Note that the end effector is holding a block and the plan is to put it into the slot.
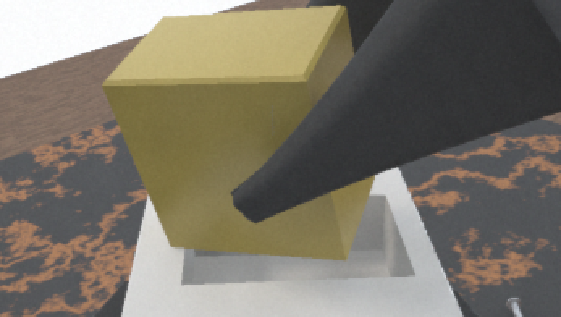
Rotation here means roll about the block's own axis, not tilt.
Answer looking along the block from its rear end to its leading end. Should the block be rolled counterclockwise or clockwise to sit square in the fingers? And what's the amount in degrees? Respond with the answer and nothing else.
Counterclockwise, 24°
